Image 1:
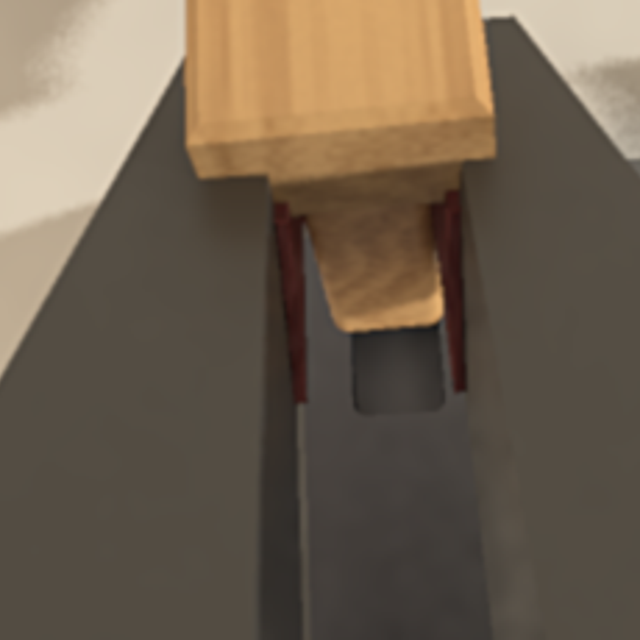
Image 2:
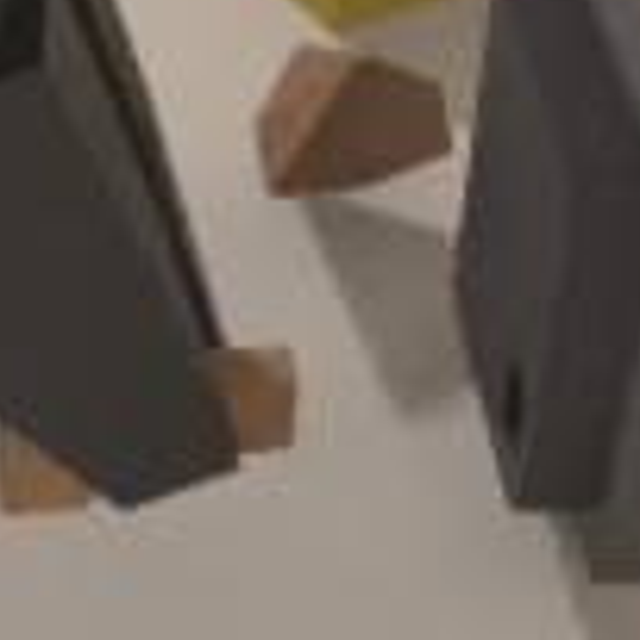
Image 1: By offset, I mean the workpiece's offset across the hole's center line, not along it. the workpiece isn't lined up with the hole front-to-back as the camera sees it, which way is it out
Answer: forward, toward the camera

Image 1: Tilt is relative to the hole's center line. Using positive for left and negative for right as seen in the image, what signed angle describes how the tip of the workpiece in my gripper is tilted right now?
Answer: -2°
